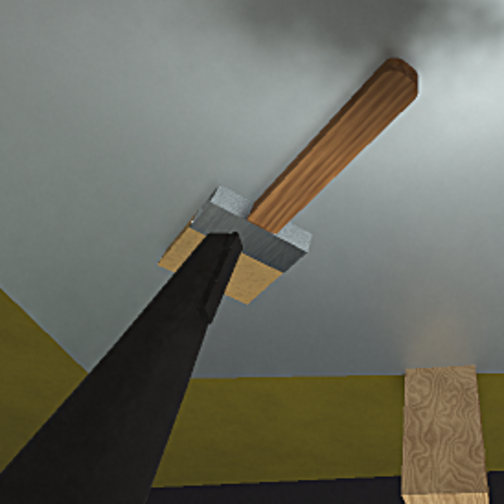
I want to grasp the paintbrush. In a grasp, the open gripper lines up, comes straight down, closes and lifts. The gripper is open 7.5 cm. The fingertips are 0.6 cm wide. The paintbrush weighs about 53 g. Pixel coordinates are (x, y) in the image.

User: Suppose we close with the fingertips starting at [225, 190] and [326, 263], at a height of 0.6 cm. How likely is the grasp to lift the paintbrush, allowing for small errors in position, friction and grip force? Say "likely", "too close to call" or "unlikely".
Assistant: too close to call
